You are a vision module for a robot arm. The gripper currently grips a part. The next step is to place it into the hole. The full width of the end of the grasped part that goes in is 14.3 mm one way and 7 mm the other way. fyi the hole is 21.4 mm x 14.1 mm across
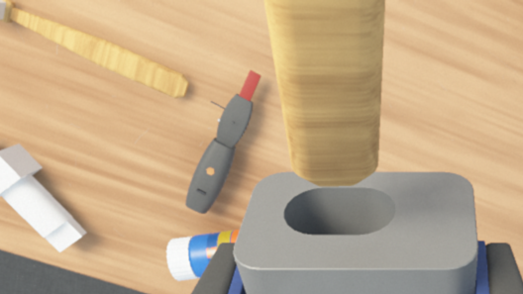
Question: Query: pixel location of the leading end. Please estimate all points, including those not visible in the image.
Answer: (336, 176)
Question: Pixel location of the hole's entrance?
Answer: (340, 210)
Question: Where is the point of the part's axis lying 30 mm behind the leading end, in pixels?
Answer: (327, 33)
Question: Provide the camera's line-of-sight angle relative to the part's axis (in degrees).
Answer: 37°
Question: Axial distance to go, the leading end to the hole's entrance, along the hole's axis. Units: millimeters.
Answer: 12.0 mm
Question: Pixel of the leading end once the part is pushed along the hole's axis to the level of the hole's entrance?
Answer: (343, 228)
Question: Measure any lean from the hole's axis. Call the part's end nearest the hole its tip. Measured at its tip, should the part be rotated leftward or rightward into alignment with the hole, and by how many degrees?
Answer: Rightward, 3°
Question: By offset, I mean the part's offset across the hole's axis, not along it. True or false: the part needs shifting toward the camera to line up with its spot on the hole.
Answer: False
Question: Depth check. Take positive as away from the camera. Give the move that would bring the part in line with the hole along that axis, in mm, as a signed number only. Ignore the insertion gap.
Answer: +5.4
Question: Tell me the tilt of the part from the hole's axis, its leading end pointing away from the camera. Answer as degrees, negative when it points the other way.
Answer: 17
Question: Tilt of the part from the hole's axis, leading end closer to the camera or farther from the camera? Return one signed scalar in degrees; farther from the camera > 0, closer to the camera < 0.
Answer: 17
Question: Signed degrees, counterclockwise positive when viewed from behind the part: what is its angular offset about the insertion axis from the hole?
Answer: +7
